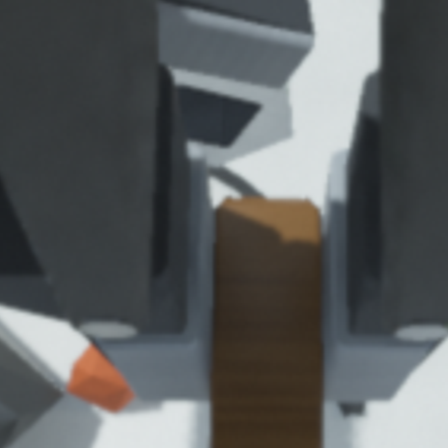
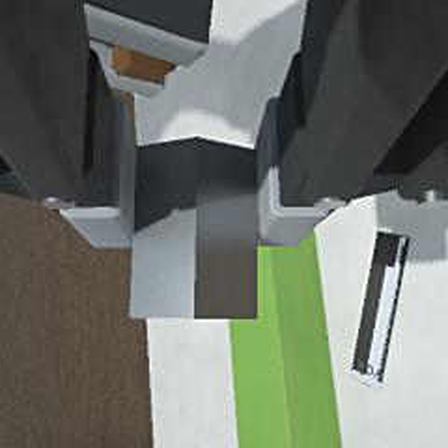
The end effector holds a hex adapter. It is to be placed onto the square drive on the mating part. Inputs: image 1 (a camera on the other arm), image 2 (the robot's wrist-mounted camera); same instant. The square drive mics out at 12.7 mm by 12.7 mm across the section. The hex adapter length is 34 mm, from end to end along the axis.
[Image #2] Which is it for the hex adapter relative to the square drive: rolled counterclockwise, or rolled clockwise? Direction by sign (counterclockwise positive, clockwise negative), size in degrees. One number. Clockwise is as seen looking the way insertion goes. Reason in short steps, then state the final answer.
Across its leading end, its midline runs from (140, 155) to (254, 158)
Matched to the square drive, that would run from (143, 148) to (246, 165)
So it's rolled about 25° counterclockwise
Final answer: 25
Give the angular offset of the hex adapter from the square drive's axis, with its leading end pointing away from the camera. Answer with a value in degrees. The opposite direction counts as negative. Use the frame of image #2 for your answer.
3
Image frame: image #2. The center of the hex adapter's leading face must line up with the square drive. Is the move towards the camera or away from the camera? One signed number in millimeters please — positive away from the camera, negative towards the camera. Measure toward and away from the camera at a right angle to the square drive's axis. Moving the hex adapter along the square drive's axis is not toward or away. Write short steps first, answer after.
Image #2: leading end at (197, 157), square drive at (144, 73)
Image #1: leading end at (204, 118), square drive at (268, 213)
Let g be the gap along the axis, d the offset away from image #2's camera, and s the offset to the right in image #2
s ≈ 12.7 mm
In image #2 it looks 16.2 mm out along the axis: 0.93 g + 0.38 d - 0.02 s = 16.2
In image #1 it looks -9.1 mm across the axis (right is positive): 0.93 d - 0.36 s = -9.1
Solving: g = 19.7 mm, d = -4.9 mm
Final answer: 4.9
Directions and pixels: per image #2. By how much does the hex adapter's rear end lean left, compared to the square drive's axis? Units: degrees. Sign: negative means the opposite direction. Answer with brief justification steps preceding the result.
Leading end at (197, 157)
30 mm back along its center line: (194, 297)
If it were straight, that would be at (190, 297)
The difference has a component of 3.8 px right
At about 4.81 px/mm, that's 3.8 / 4.81 = 0.8 mm
Its rear end leans asin(0.8 / 30) = 2° that way, so its leading end points left
Final answer: -2
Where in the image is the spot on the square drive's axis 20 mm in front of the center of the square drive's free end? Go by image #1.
(269, 76)
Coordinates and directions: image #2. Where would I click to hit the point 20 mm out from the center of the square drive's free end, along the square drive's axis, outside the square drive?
(139, 159)
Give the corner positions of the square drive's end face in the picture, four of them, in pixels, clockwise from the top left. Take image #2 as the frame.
(129, 59), (174, 70), (158, 85), (115, 75)
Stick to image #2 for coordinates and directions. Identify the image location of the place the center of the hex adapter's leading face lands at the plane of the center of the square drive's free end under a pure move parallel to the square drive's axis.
(202, 69)
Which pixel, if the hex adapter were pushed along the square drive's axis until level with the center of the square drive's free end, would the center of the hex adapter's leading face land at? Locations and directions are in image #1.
(200, 245)
